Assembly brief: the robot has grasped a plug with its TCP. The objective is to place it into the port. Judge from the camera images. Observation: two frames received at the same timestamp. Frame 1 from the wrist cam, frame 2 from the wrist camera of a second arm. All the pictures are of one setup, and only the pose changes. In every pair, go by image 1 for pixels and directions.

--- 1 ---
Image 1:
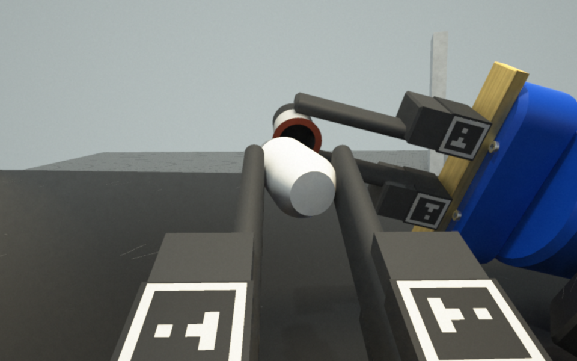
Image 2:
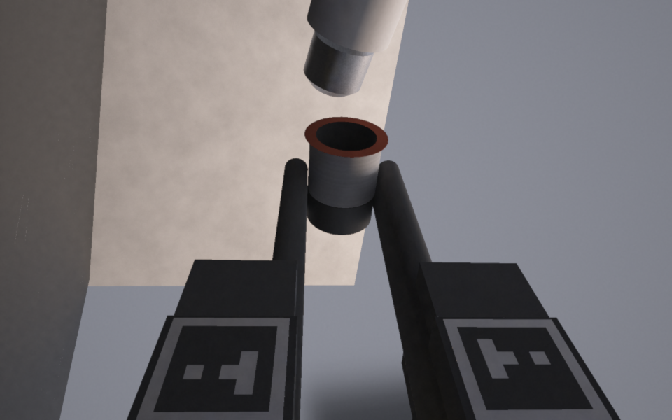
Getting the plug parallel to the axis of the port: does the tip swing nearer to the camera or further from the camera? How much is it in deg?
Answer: 10° nearer

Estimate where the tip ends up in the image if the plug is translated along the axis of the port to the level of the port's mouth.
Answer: (273, 147)

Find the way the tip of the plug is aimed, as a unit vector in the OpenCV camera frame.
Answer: [-0.25, -0.27, 0.93]

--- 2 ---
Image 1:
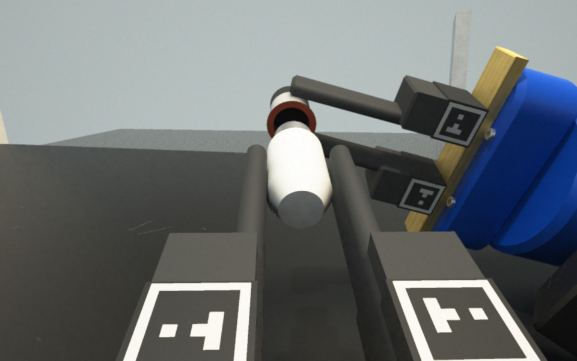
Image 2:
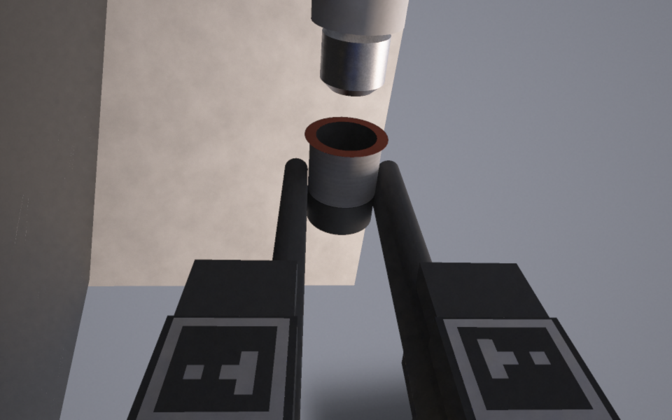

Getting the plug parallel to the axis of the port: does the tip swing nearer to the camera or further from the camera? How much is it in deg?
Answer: 0°

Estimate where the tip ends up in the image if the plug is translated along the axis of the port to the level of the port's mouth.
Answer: (291, 124)

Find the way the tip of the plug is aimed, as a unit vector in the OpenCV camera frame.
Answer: [-0.04, -0.51, 0.86]

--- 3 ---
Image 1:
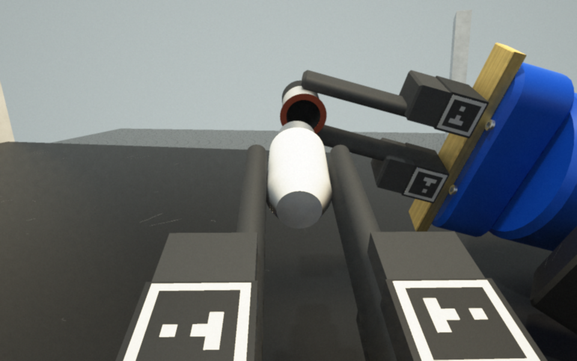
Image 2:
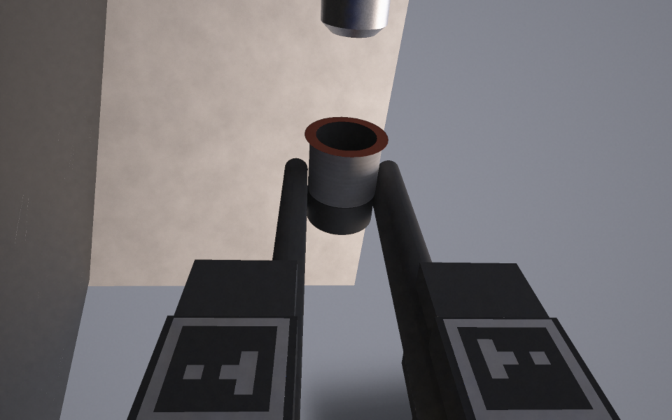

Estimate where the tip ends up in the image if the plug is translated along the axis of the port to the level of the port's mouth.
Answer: (293, 114)

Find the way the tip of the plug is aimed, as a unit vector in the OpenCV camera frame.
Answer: [0.00, -0.51, 0.86]

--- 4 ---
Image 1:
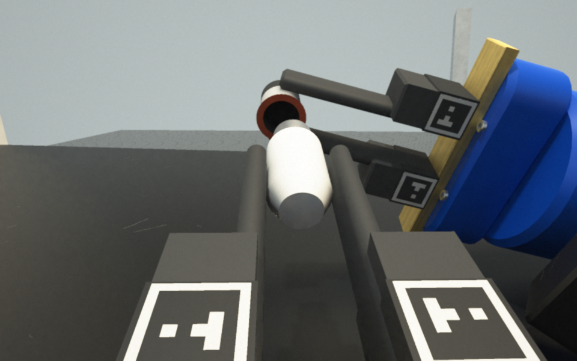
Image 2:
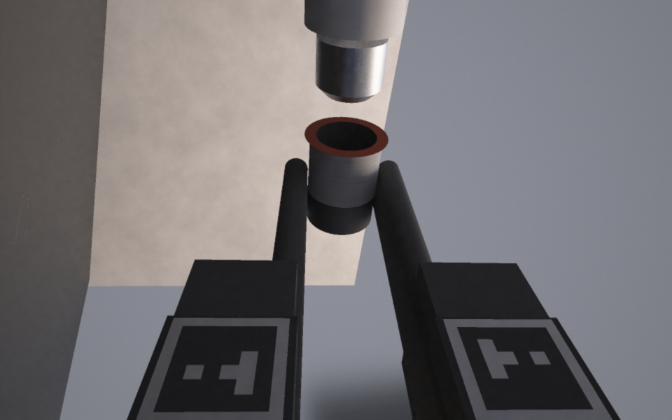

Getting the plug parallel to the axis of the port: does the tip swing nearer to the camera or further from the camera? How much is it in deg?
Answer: 2° further

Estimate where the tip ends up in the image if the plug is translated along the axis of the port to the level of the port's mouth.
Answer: (290, 122)

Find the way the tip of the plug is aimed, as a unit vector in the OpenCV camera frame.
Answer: [-0.04, -0.53, 0.85]
